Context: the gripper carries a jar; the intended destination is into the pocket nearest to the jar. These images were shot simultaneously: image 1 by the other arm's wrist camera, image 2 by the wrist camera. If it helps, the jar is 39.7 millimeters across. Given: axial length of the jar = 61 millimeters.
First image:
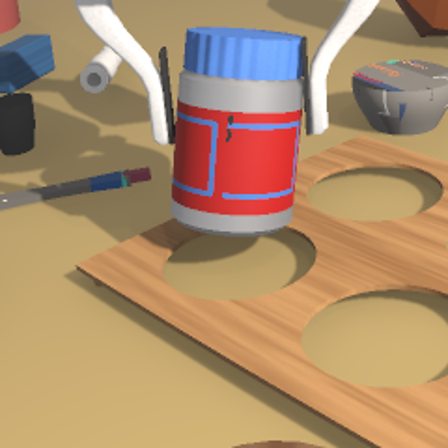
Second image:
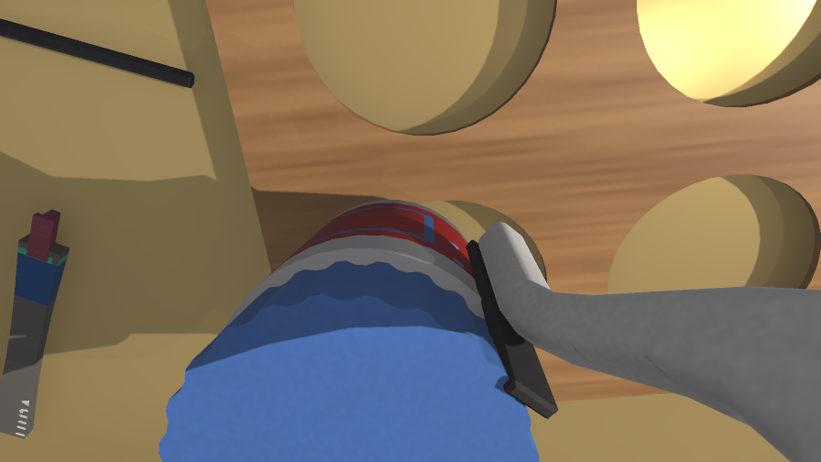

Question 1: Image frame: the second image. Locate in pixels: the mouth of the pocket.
(444, 295)
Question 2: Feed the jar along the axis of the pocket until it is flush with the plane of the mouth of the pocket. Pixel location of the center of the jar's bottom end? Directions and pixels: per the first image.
(233, 237)
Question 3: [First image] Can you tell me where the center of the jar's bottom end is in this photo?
(231, 219)
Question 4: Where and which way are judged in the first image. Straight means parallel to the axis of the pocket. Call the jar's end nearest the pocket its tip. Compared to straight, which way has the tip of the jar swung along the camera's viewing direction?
Toward the camera
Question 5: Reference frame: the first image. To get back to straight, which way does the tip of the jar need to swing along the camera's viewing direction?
Away from the camera
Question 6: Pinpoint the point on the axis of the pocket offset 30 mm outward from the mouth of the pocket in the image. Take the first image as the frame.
(228, 171)
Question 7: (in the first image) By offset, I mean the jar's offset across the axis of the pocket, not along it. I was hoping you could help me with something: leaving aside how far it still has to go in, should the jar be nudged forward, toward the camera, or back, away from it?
forward
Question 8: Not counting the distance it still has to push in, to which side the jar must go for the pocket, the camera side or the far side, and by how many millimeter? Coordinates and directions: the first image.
To the camera side, 14.4 mm.
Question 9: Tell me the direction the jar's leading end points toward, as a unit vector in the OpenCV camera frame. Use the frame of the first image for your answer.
[-0.14, 0.92, 0.37]
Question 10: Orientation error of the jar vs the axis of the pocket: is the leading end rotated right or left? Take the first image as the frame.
Left
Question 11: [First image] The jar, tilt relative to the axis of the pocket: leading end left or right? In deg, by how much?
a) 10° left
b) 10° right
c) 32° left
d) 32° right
a
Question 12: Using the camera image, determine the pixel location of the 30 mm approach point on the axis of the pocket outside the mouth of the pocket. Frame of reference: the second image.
(457, 383)
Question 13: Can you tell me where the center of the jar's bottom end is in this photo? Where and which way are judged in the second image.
(391, 286)
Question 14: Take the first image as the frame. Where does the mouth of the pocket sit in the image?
(238, 258)
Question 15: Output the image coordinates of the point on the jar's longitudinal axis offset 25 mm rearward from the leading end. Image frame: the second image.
(380, 331)
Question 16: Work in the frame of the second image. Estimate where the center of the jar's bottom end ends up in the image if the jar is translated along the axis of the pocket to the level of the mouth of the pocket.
(391, 271)
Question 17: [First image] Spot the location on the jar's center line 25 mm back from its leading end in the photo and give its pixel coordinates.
(236, 144)
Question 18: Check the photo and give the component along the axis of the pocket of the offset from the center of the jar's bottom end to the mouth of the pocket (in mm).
6.7
